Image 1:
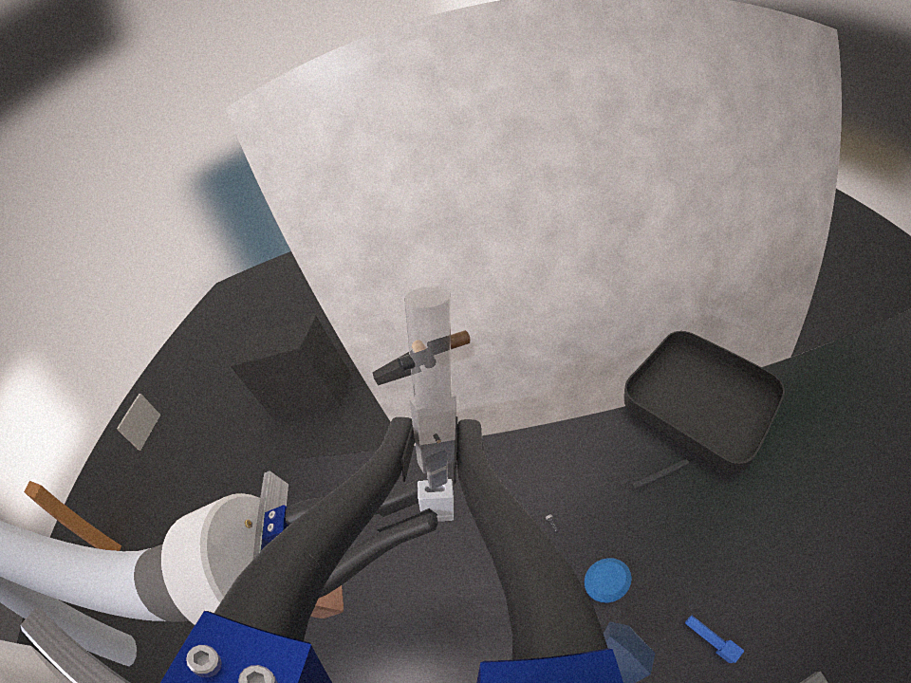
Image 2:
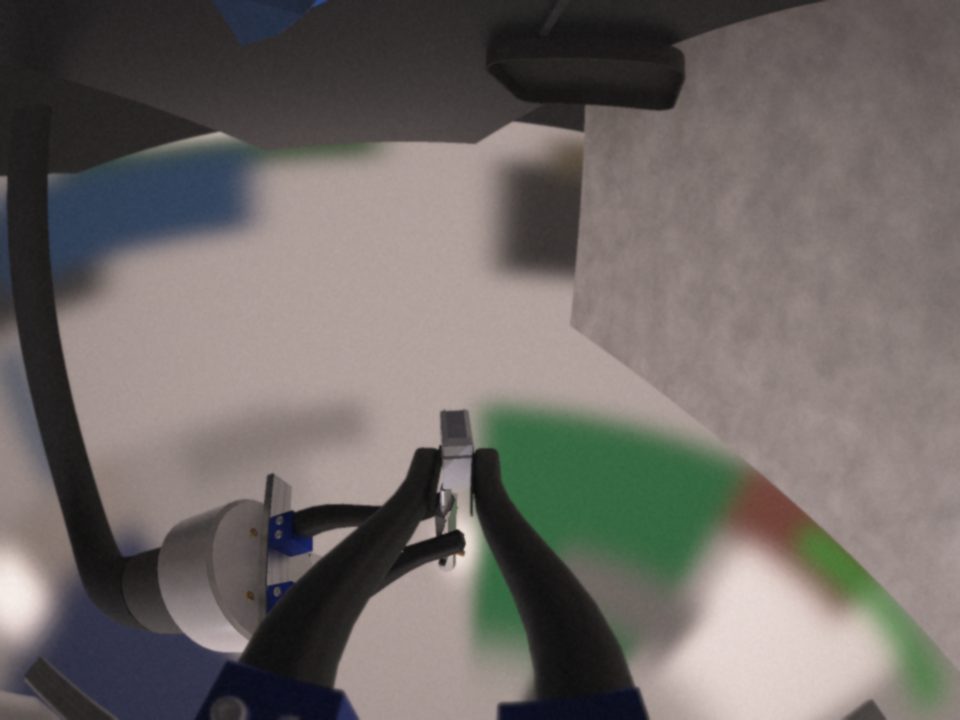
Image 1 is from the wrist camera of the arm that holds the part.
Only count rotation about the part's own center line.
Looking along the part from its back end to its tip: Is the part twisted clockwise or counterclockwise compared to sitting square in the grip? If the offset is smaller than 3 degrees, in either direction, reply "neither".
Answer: counterclockwise
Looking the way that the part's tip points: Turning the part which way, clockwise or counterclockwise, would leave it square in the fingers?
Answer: clockwise
